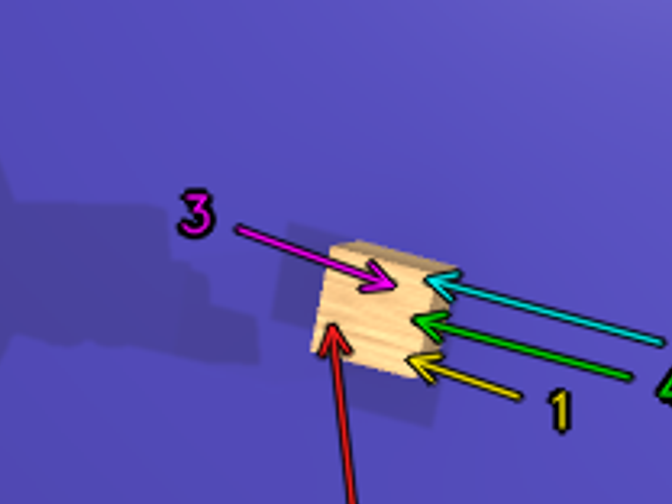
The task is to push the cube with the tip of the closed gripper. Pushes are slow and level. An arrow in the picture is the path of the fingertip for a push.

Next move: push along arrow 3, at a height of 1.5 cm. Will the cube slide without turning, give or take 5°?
No

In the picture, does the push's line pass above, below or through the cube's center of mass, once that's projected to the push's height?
Above it

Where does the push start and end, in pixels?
From [238, 229] to [391, 285]
